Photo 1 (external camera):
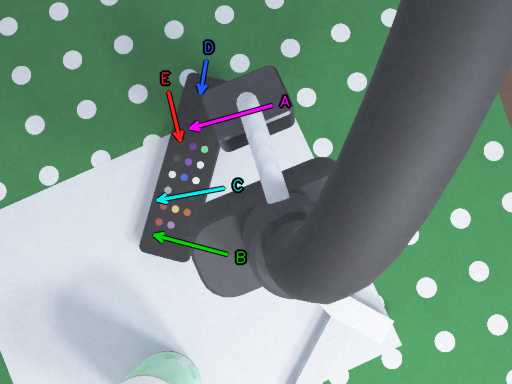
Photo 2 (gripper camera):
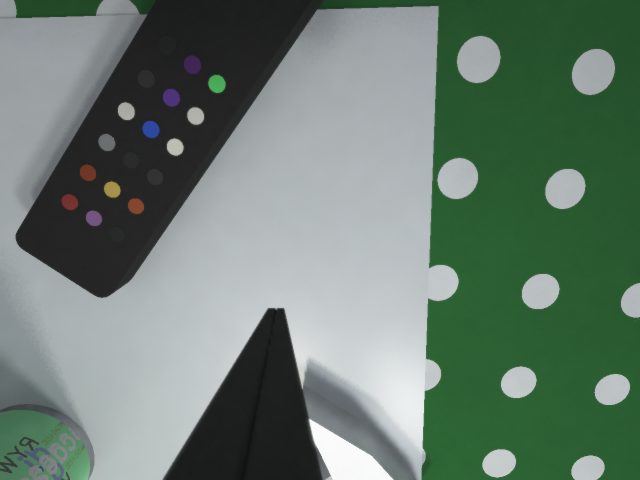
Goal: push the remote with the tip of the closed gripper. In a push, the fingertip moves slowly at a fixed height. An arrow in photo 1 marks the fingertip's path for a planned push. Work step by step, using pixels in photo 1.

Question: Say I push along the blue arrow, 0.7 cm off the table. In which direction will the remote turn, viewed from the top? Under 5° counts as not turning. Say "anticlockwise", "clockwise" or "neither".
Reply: Center of mass: [188, 167]
Path: [206, 61] to [200, 92]
Looking along the push, its line passes 0.1 cm right of the center of mass.
That leaves almost no lever to turn it.
Answer: neither
